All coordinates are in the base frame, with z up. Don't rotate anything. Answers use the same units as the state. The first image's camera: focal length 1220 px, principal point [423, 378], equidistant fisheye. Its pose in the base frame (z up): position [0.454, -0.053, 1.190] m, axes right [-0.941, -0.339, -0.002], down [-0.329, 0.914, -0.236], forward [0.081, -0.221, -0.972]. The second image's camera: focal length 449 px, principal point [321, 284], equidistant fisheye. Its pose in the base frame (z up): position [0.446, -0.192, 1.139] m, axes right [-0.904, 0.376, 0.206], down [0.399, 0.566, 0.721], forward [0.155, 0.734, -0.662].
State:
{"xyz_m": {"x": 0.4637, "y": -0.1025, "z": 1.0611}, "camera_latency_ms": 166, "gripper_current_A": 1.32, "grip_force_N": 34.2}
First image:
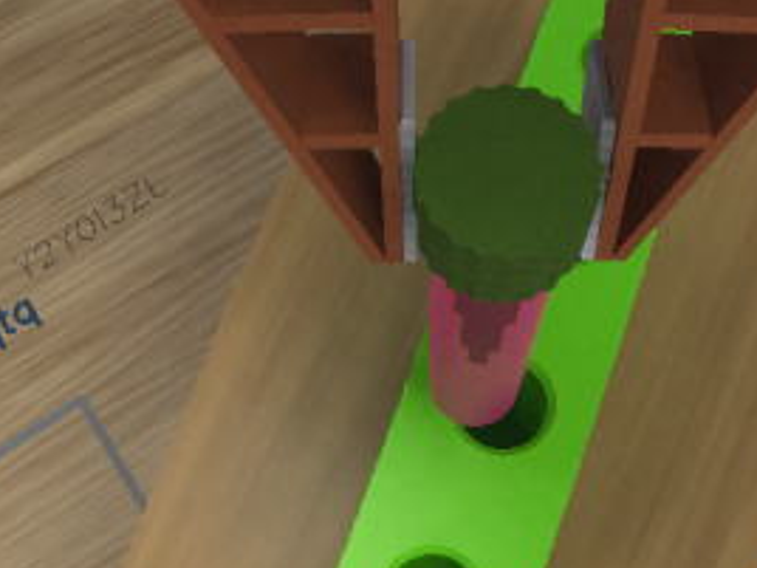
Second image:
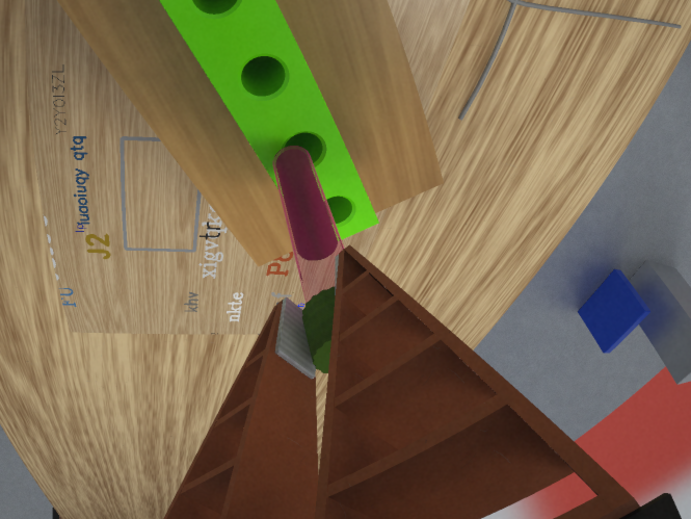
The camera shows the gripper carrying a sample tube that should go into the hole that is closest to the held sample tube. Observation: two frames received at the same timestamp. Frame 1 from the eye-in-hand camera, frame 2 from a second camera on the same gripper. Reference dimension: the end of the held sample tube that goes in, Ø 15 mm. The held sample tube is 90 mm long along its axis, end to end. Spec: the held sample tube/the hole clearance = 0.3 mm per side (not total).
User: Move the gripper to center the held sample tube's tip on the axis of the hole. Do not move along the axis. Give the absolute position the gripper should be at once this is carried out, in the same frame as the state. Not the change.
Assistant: {"x": 0.4581, "y": -0.1018, "z": 1.0611}
